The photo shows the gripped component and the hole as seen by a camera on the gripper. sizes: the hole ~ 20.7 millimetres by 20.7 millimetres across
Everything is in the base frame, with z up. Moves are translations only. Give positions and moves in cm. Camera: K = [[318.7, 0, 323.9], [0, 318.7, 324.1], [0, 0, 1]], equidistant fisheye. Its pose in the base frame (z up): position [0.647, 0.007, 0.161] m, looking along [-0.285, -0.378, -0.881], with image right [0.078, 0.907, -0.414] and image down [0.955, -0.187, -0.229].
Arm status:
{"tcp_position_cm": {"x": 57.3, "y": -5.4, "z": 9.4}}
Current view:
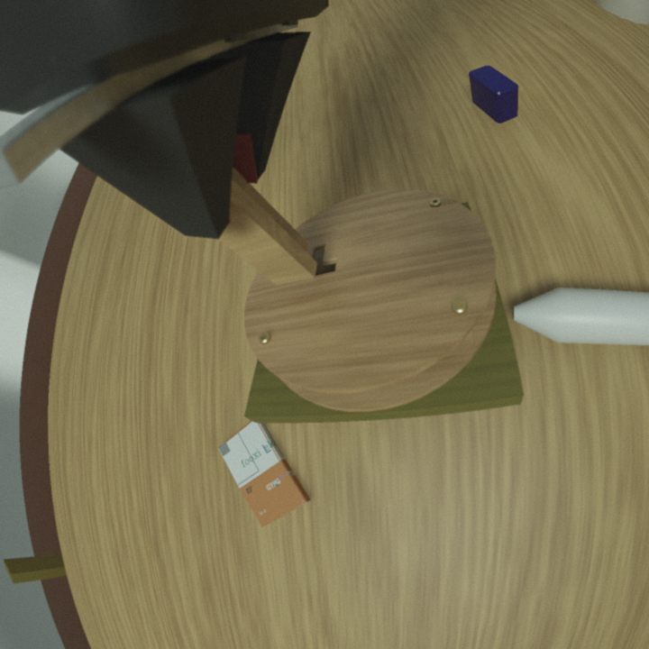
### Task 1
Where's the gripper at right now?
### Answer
{"x": 57.3, "y": -5.4, "z": 9.4}
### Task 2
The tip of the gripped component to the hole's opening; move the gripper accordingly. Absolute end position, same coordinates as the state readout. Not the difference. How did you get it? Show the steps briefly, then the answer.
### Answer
Now at {"x": 57.3, "y": -5.4, "z": 9.4}
Move by {"x": -0.6, "y": 0.3, "z": -1.2}
x: 57.3 - 0.6 = 56.7
y: -5.4 + 0.3 = -5.1
z: 9.4 - 1.2 = 8.2
=> {"x": 56.7, "y": -5.1, "z": 8.2}
